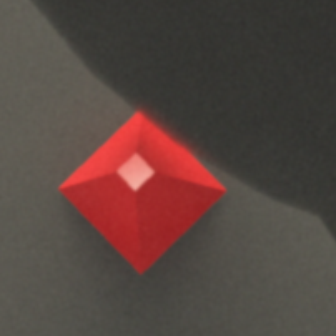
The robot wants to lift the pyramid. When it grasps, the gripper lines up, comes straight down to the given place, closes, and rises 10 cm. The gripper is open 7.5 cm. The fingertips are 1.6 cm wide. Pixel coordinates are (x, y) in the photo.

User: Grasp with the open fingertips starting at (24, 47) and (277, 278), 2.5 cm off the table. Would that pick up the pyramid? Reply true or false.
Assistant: true
